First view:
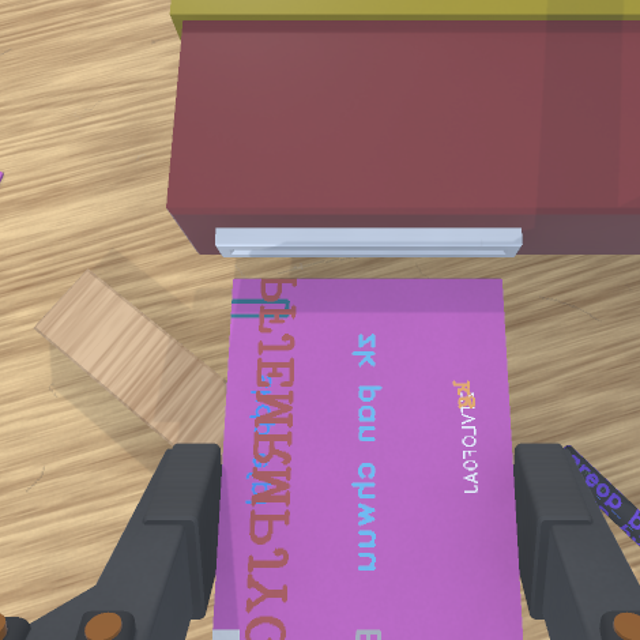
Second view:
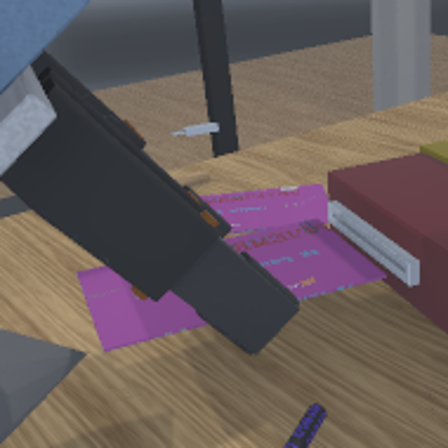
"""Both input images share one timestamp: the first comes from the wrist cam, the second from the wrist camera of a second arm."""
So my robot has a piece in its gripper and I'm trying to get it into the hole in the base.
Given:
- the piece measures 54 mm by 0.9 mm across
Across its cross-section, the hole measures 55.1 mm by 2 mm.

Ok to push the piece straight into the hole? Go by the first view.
Yes. It's lined up and straight, so slide it straight in.
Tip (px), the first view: (367, 278)
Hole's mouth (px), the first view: (368, 252)
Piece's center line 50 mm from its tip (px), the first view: (367, 546)
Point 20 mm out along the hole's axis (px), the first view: (368, 350)
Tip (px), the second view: (349, 245)
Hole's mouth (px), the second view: (364, 240)
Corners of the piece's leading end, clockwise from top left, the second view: (318, 219), (385, 273), (385, 275), (319, 221)
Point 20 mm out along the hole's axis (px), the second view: (310, 253)
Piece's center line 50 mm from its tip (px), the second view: (206, 279)
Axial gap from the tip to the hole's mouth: 5.5 mm
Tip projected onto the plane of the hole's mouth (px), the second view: (363, 241)
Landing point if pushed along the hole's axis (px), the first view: (367, 252)
